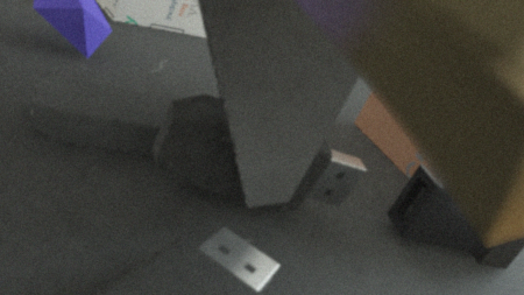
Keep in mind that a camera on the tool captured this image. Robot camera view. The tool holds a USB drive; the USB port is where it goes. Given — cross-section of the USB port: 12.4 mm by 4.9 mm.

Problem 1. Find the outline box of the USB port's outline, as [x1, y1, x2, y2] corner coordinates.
[394, 176, 428, 223]
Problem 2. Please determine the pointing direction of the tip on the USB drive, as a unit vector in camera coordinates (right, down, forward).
[0.88, 0.23, 0.42]
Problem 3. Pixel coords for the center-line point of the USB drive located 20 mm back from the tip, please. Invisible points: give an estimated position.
(278,163)
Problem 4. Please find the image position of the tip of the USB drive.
(350,183)
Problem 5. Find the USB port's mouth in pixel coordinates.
(410,200)
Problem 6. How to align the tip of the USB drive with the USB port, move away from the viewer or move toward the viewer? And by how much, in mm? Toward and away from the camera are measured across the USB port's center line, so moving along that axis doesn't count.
0.0 mm
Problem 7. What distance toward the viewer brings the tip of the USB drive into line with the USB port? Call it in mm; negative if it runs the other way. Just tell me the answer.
0.0
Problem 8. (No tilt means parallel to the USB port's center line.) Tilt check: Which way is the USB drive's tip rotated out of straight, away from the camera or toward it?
The tip is rotated 2° away from the camera.
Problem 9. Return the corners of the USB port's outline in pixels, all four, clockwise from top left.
(419,176), (428,187), (402,223), (394,212)
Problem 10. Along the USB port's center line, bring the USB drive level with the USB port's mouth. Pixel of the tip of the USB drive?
(411,200)
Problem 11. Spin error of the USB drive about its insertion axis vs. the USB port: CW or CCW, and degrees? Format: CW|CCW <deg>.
CW 5
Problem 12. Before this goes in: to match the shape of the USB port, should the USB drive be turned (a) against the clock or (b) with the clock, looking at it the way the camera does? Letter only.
a
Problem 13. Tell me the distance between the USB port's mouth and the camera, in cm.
12.2 cm
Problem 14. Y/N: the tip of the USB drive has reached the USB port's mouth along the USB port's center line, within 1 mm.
No
